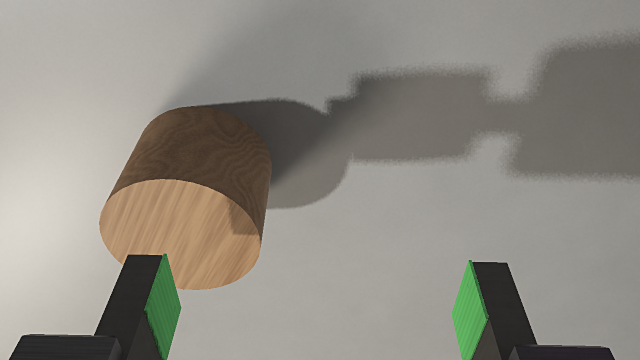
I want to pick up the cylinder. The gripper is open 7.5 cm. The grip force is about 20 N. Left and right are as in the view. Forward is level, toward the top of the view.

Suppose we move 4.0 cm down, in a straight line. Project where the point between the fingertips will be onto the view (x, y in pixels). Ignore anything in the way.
(319, 186)

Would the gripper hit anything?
Yes.

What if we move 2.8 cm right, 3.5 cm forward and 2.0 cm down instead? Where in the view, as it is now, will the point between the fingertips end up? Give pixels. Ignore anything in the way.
(428, 131)

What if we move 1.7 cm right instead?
(380, 285)

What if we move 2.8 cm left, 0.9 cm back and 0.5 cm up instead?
(212, 321)

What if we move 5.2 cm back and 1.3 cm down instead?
(318, 348)

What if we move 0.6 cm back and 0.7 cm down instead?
(317, 278)

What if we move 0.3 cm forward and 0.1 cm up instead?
(316, 281)

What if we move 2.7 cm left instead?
(214, 283)
